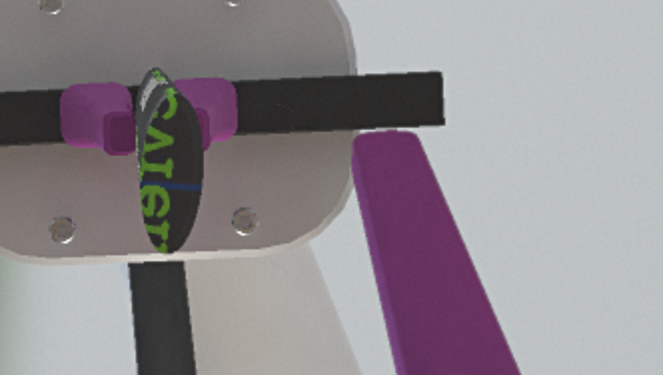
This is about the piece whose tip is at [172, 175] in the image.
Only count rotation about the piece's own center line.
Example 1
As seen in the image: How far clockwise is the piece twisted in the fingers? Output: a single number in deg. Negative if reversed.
+6
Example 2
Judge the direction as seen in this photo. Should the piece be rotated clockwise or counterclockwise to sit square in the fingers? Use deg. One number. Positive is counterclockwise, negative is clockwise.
+6
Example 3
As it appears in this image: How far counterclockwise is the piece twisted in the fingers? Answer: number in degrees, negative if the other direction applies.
-6
